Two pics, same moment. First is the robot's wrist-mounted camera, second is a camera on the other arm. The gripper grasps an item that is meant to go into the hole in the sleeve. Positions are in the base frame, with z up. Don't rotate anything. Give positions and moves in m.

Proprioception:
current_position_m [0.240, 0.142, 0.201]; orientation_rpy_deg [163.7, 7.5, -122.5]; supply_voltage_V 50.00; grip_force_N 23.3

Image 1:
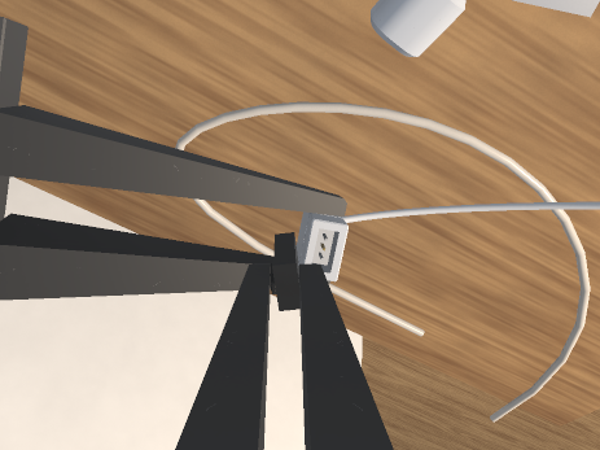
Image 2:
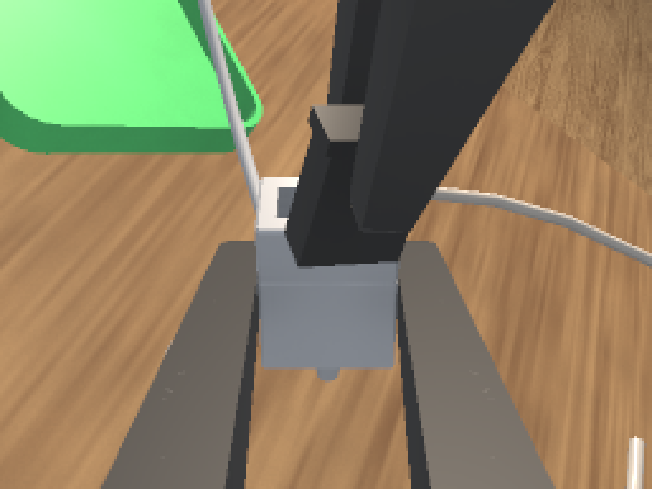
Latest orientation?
[163.7, 7.5, -122.5]
